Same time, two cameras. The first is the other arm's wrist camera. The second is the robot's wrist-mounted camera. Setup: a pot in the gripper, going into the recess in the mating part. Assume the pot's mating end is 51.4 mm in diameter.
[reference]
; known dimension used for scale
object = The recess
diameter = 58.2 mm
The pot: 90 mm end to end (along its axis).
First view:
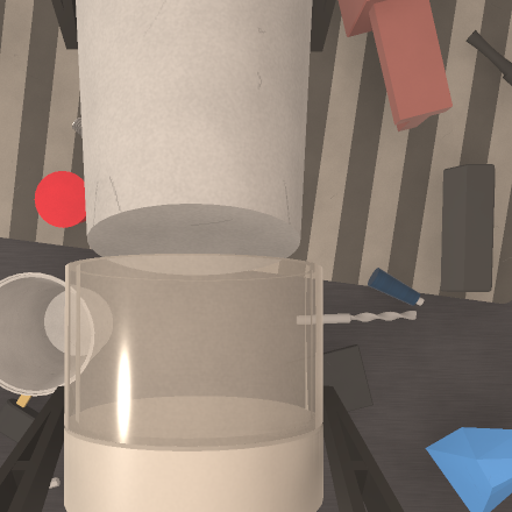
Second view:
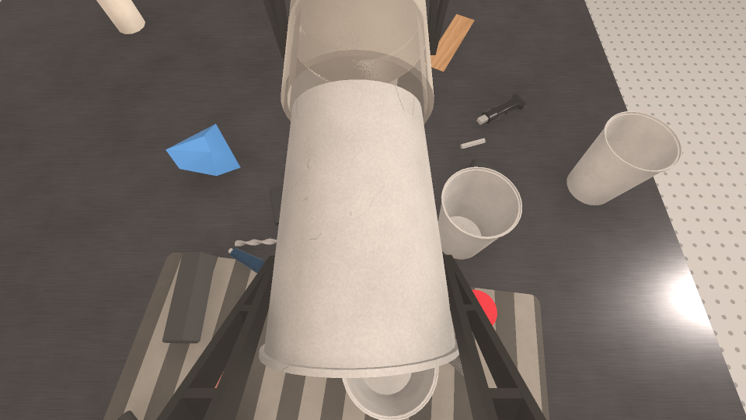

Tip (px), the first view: (194, 246)
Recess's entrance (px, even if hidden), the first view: (195, 270)
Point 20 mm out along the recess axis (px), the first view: (195, 191)
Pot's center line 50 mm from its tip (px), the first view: (195, 67)
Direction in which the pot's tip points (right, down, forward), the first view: [0.01, 0.98, -0.20]
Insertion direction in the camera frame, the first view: [0.00, 1.00, -0.02]
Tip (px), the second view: (357, 114)
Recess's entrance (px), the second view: (358, 108)
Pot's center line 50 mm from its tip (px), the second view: (359, 237)
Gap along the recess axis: 5.5 mm
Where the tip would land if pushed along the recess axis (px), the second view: (357, 103)
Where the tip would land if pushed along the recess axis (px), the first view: (194, 268)
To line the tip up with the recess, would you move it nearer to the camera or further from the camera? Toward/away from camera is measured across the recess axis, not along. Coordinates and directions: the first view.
Further
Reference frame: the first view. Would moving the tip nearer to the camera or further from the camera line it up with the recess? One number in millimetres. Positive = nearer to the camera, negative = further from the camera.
-3.8
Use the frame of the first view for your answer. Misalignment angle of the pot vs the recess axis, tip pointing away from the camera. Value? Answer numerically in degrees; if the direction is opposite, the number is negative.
-10
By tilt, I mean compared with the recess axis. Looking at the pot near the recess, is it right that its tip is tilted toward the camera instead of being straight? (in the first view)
Yes
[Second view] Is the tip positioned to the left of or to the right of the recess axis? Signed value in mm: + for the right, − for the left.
-0.3
